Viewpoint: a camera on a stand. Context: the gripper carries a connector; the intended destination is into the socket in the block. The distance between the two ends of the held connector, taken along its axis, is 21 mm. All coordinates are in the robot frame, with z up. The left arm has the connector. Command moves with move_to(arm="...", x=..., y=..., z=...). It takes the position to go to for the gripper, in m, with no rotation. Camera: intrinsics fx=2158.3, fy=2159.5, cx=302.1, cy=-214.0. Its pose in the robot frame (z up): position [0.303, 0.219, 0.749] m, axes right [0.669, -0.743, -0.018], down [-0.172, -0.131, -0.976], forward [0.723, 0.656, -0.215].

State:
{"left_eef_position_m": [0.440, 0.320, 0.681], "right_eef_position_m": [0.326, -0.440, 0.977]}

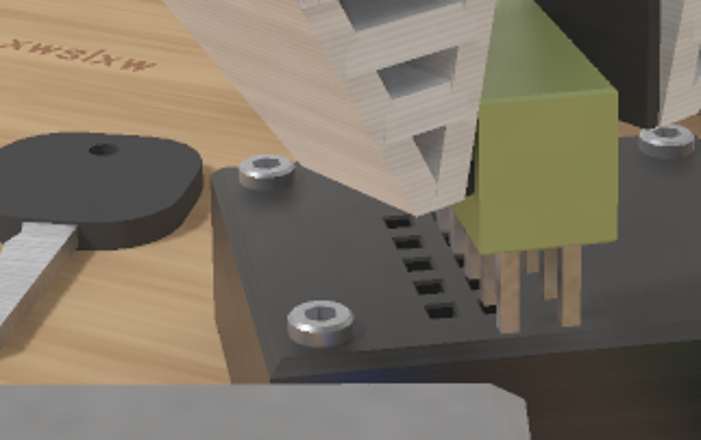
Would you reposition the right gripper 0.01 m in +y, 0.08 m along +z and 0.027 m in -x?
move_to(arm="right", x=0.299, y=-0.430, z=1.057)

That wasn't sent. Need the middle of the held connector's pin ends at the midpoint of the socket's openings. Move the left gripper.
move_to(arm="left", x=0.456, y=0.339, z=0.671)
